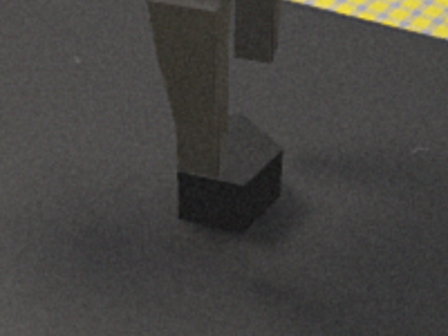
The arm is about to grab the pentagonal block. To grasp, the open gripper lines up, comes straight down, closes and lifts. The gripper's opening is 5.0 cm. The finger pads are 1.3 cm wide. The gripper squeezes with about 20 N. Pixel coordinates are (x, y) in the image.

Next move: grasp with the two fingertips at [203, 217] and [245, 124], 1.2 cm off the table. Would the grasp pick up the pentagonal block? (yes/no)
yes
